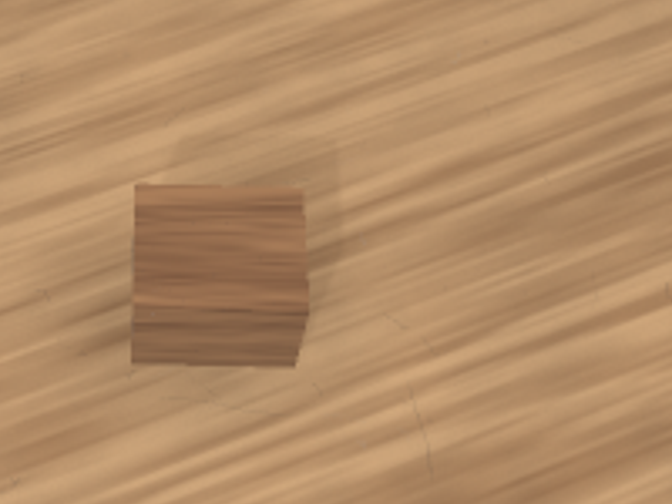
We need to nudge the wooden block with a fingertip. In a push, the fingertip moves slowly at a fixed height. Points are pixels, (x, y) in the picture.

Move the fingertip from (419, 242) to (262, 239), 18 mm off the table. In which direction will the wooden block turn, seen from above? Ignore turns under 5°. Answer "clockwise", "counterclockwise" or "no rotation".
counterclockwise
